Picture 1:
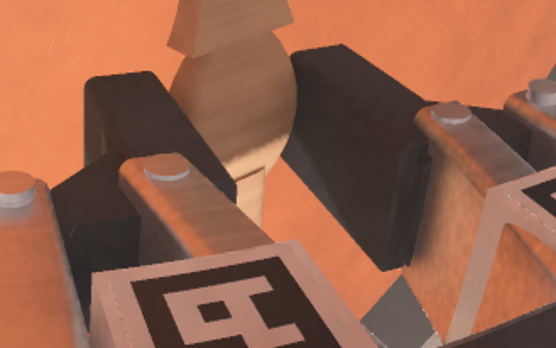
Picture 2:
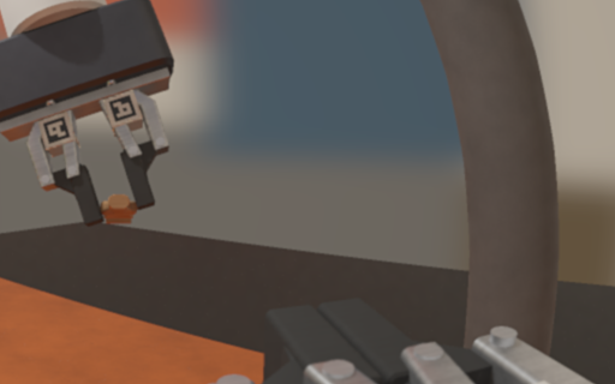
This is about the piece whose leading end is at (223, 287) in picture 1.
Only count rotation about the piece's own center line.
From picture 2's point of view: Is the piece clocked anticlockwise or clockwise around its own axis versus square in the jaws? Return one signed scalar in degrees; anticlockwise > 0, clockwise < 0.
-18
